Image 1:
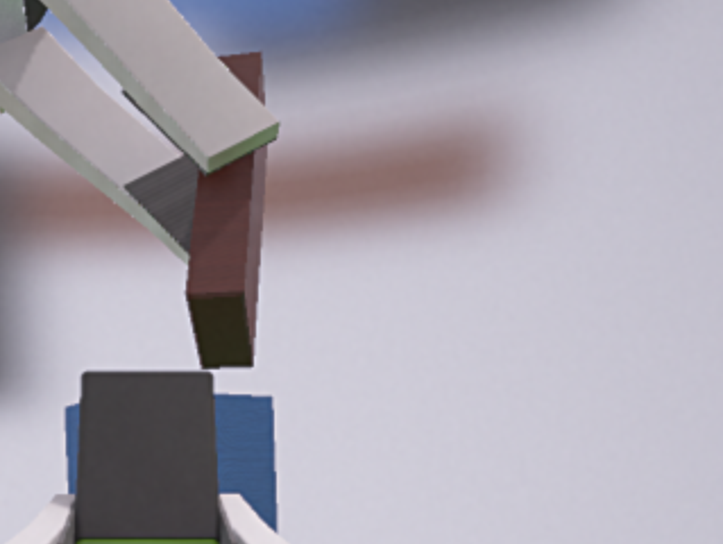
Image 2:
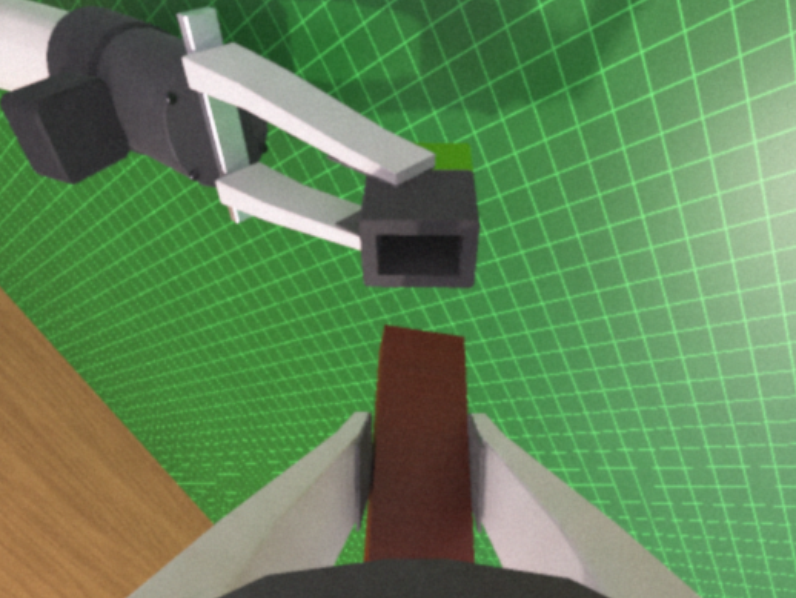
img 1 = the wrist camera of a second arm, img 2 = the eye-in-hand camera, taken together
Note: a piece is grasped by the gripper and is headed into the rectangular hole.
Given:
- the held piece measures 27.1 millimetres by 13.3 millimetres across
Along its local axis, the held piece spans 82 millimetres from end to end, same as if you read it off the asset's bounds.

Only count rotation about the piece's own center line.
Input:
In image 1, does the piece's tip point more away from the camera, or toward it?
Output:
Toward

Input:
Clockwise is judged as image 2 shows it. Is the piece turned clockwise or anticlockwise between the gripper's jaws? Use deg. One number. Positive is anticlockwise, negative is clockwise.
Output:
-11

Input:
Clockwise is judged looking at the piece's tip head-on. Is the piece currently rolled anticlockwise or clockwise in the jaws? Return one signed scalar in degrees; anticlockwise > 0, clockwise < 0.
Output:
11

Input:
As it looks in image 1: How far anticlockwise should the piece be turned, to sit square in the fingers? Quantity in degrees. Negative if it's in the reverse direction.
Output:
-11
